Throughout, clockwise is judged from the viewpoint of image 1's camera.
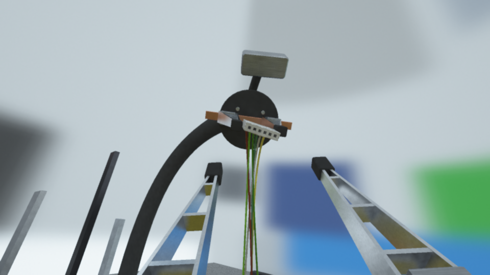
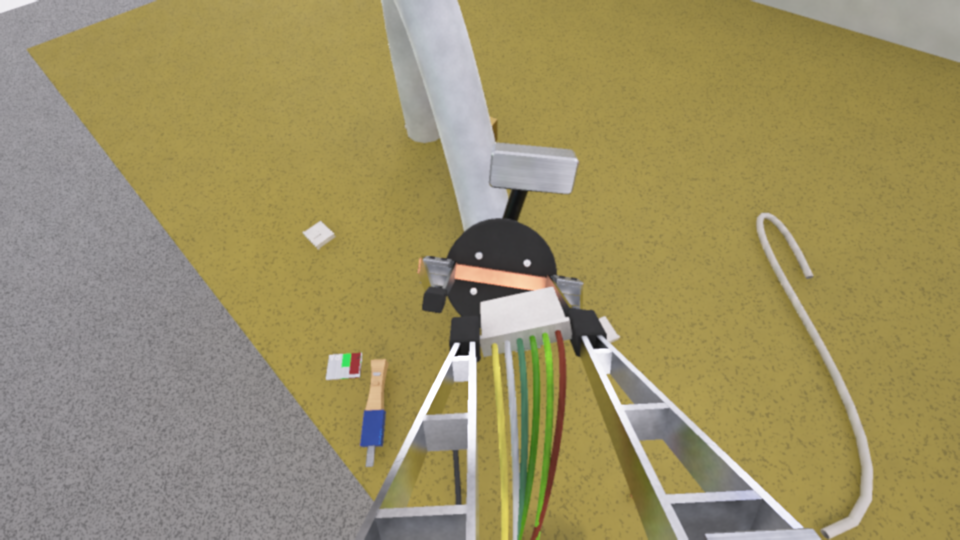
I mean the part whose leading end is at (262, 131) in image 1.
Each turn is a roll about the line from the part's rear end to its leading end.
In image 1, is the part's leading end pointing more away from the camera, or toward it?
Toward
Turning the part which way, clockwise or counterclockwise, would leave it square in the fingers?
Counterclockwise
